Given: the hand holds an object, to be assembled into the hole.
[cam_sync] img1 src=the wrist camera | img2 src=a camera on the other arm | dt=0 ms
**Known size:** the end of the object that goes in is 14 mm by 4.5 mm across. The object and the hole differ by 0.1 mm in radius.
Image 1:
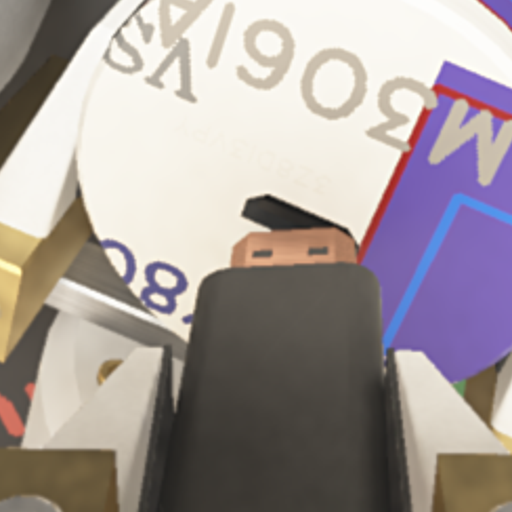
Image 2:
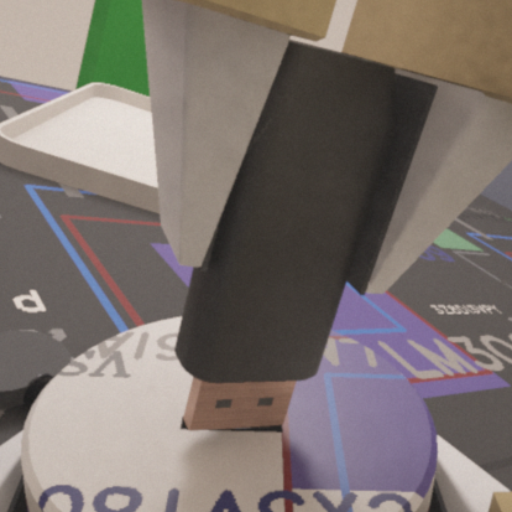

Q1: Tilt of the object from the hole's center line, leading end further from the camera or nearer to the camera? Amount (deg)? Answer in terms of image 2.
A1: 2° nearer
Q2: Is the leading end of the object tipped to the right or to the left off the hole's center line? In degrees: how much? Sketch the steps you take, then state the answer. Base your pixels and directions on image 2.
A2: Leading end at (231, 418)
30 mm back along its center line: (287, 216)
If it were straight, that would be at (237, 213)
The difference has a component of 50.9 px to the right
At about 8.25 px/mm, that's 50.9 / 8.25 = 6.2 mm
Its tail end leans asin(6.2 / 30) = 12° that way, so its leading end points to the left
=> 12° left
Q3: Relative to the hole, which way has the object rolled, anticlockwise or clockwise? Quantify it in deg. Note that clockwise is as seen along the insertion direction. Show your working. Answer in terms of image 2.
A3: Across its leading end, its midline runs from (183, 421) to (276, 416)
Matched to the hole, that would run from (181, 408) to (280, 428)
So it's rolled about 23° anticlockwise
=> 23° anticlockwise
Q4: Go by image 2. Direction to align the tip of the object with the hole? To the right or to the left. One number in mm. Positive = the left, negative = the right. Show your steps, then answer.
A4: Leading end at (231, 418), hole at (232, 420)
Gap along the axis ≈ 1.6 mm
Pushed straight in, it lands at (231, 428)
Its miss has a component of 0.7 px to the left
Scale that way ≈ 7.16 px/mm
Offset = 0.7 / 7.16 = 0.1 mm
=> -0.1
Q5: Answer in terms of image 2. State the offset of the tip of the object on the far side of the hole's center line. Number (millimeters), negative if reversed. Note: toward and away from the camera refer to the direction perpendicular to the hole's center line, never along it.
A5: -1.7
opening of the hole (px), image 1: (302, 226)
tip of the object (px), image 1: (293, 244)
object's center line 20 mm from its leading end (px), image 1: (284, 372)
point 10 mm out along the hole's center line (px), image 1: (279, 280)
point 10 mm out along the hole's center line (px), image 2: (233, 359)
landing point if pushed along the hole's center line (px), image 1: (297, 236)
